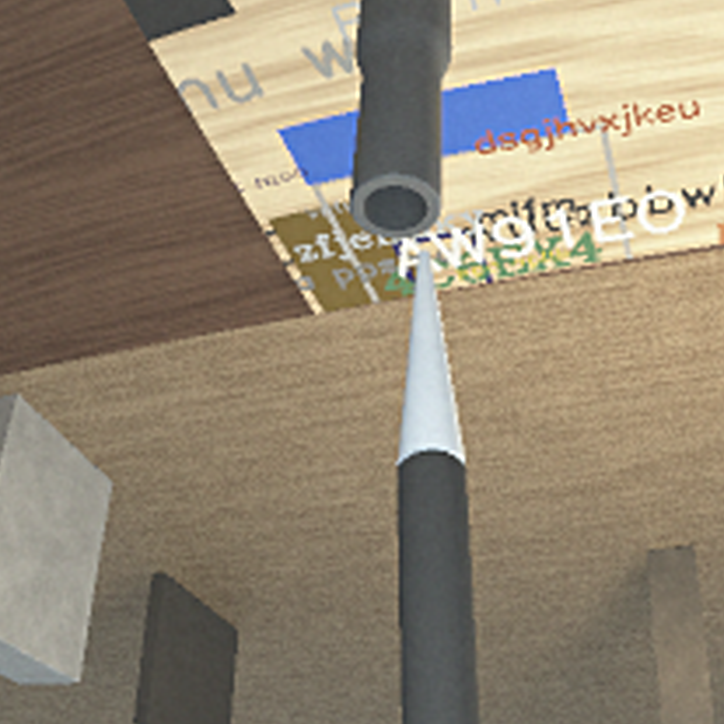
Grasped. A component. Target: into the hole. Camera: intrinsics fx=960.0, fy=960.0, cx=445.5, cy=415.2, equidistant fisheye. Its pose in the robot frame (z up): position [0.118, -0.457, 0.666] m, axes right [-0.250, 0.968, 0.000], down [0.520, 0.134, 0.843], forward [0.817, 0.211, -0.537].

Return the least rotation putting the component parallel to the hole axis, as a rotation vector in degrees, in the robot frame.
[2, 1, 0]
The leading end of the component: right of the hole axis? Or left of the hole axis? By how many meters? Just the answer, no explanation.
Right, 0.0059 m
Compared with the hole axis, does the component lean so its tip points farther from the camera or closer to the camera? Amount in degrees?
0°
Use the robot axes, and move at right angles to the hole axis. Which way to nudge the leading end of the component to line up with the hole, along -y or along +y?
-y
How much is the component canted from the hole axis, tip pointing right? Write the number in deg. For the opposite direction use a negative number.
-2
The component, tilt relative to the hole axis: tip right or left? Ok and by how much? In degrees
Left, 2°
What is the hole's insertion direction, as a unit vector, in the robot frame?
[0.00, 0.00, -1.00]
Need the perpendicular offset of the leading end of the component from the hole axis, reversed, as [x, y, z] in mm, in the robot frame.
[14.5, -3.1, 0.0]
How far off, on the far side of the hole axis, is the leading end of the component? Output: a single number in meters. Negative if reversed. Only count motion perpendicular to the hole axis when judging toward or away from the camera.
-0.0136
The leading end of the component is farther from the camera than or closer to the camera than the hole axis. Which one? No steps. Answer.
Closer
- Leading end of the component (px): (424, 253)
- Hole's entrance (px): (395, 208)
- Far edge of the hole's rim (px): (394, 230)
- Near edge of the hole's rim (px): (395, 185)
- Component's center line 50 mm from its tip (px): (432, 497)
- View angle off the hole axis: 45°
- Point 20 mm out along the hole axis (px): (391, 280)
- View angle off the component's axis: 48°
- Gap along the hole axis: 0.0248 m
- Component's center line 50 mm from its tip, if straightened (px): (419, 497)
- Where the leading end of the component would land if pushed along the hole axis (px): (425, 162)
